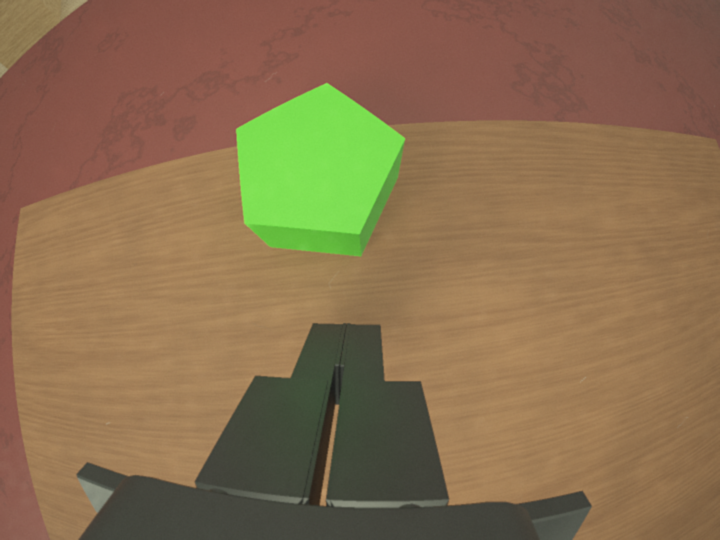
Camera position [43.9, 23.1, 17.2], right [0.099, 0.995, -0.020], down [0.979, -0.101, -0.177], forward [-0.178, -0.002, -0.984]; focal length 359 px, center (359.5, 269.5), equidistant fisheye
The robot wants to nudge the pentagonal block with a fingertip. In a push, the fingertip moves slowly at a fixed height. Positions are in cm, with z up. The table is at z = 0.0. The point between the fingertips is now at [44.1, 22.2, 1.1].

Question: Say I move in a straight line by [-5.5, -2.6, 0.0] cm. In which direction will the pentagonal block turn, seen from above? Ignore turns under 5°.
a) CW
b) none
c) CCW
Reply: a

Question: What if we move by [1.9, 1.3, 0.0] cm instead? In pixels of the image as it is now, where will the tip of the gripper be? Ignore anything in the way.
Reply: [380, 377]

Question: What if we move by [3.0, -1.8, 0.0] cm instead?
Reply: [314, 407]

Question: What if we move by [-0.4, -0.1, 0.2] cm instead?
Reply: [343, 331]

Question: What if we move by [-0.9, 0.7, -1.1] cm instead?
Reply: [360, 320]
